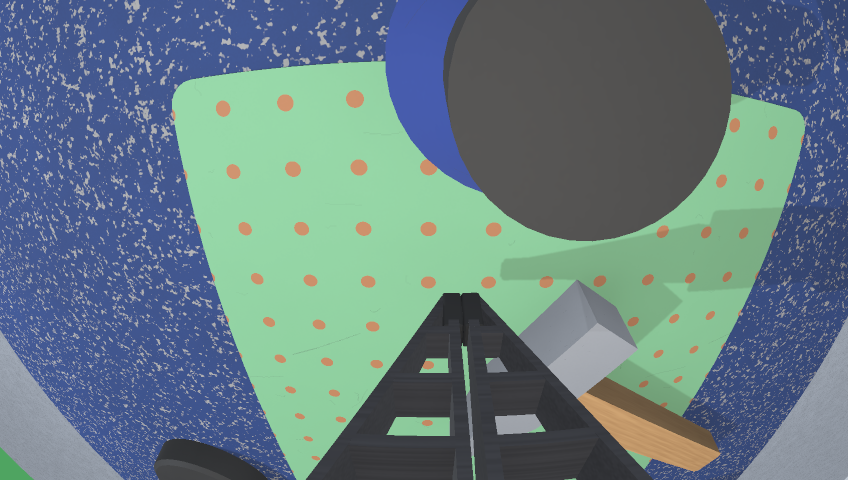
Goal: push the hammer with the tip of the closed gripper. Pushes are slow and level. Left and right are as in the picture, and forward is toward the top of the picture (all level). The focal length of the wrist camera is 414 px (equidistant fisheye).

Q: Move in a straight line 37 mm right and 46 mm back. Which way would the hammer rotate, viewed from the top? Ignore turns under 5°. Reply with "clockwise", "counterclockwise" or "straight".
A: straight

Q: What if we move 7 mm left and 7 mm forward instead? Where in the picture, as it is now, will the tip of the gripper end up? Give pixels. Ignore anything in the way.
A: (438, 285)

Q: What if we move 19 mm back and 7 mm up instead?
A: (458, 356)
